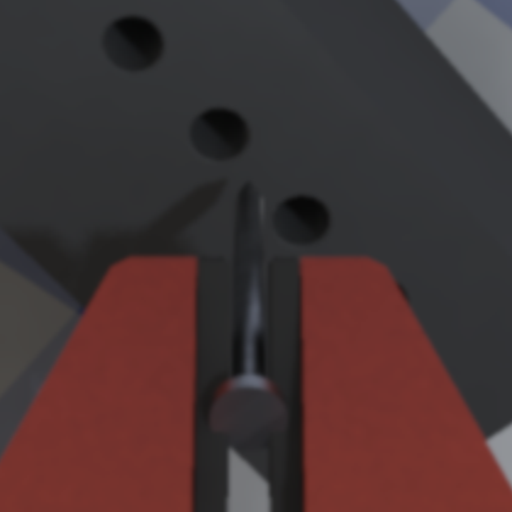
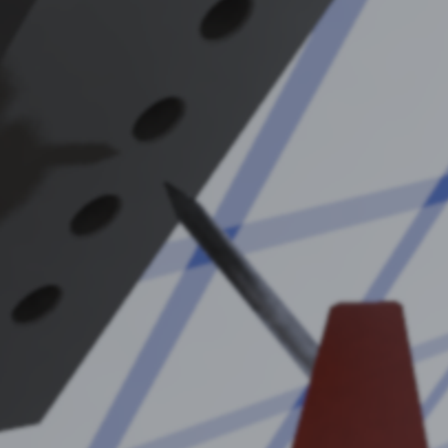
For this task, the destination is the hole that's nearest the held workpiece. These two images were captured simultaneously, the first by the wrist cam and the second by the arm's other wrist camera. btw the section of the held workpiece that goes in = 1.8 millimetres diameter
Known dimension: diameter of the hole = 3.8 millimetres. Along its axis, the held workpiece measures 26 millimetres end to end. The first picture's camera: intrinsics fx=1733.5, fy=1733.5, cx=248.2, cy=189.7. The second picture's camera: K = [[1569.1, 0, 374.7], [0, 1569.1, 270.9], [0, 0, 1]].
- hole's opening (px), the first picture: (219, 136)
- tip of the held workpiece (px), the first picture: (248, 182)
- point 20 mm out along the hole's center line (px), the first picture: (213, 295)
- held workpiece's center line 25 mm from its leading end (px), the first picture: (248, 405)
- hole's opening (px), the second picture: (158, 121)
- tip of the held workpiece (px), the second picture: (165, 182)
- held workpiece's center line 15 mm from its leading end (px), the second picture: (305, 351)
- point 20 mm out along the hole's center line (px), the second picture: (349, 347)
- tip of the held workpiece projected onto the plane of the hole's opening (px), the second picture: (140, 152)
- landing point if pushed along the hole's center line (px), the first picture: (248, 162)

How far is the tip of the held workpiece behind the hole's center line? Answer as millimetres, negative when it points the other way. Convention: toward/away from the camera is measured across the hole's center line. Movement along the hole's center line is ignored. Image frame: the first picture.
1.9

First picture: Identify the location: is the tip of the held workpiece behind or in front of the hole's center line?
behind

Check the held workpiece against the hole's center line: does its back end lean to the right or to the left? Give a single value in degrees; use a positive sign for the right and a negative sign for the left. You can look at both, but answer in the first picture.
0

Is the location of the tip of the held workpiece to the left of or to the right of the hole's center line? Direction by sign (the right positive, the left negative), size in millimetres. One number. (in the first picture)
2.0

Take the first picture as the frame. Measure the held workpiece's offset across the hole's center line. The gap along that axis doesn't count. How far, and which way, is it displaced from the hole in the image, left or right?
2.0 mm right
